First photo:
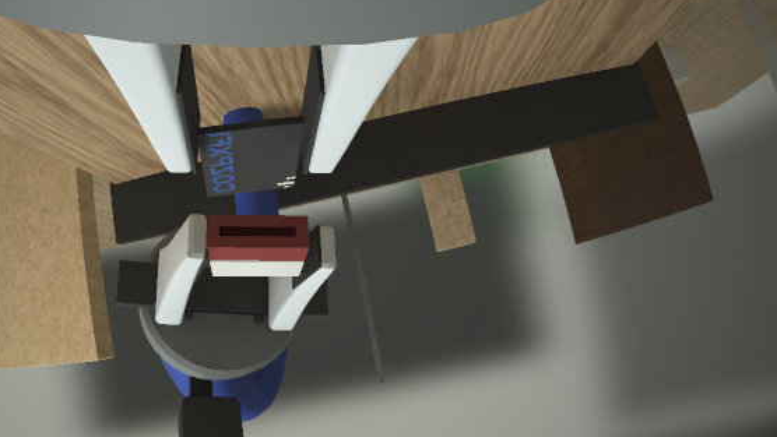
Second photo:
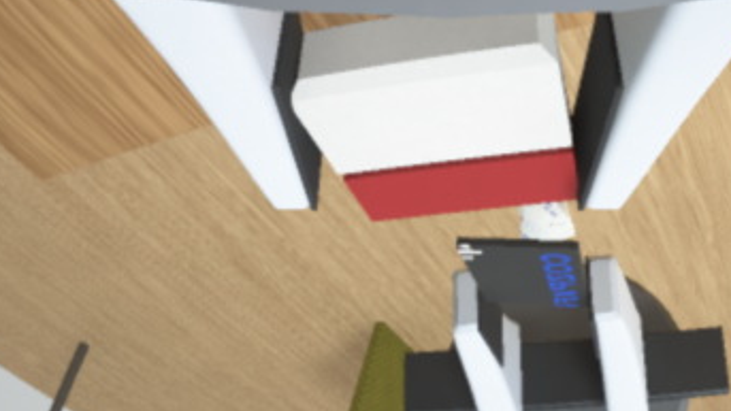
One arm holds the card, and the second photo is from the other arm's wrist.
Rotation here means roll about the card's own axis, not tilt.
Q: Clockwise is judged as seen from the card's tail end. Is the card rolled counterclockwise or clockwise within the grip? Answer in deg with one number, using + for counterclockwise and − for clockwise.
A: +8
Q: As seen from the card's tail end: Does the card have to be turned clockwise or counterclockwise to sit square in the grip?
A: clockwise
